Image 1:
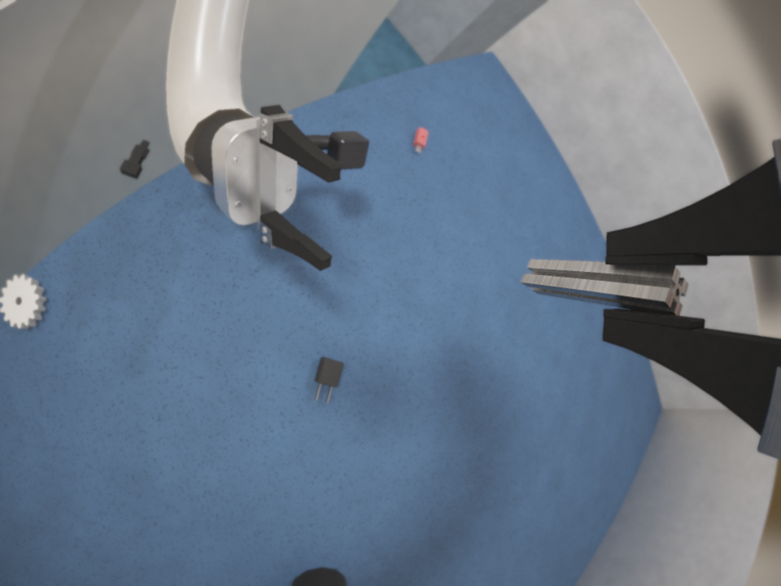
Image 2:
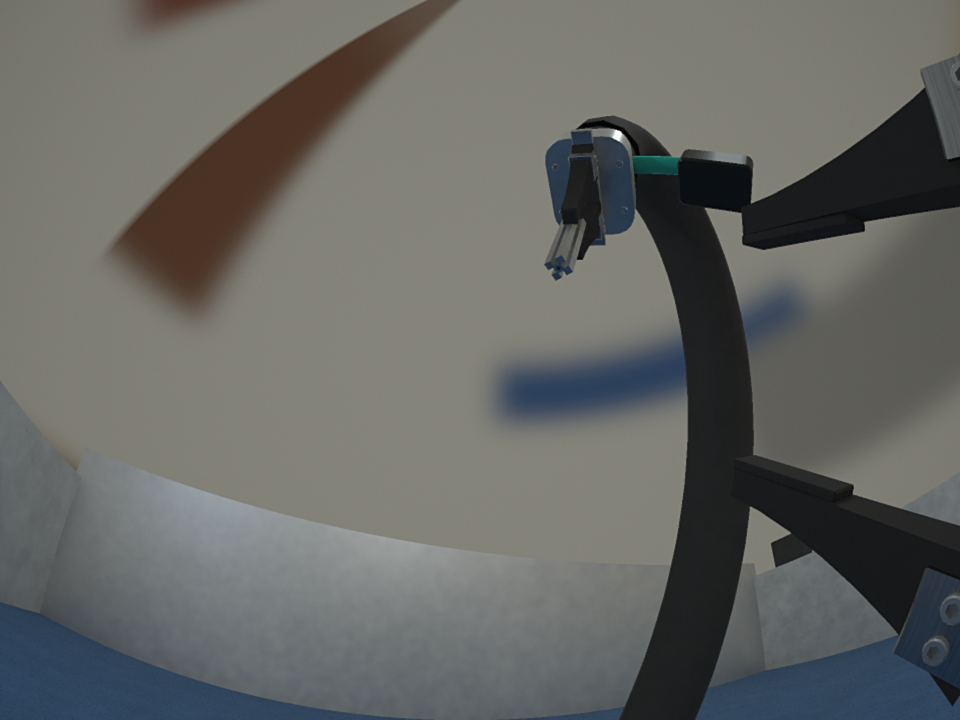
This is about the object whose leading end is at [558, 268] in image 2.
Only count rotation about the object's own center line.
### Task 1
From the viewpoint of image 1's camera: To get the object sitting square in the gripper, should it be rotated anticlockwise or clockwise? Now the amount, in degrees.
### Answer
26° anticlockwise
